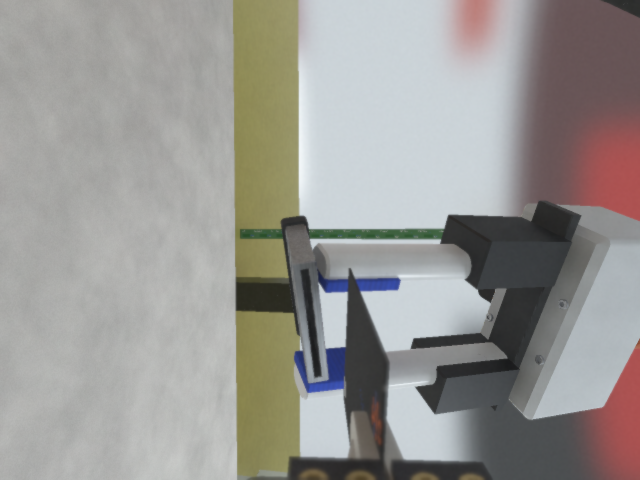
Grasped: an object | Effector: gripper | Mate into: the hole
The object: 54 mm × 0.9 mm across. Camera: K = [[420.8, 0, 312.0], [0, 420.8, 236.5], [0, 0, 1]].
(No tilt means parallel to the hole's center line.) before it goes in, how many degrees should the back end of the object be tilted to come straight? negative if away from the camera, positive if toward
-20°

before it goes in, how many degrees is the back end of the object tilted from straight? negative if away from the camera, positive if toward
+20°

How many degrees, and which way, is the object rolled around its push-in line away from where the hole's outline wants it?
8° clockwise.

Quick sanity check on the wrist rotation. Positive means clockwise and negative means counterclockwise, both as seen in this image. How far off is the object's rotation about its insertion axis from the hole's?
8°

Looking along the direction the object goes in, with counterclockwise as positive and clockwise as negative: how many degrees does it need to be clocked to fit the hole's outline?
8°

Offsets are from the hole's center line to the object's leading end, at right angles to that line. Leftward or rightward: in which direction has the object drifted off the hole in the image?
Rightward

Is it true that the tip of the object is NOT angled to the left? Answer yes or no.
yes
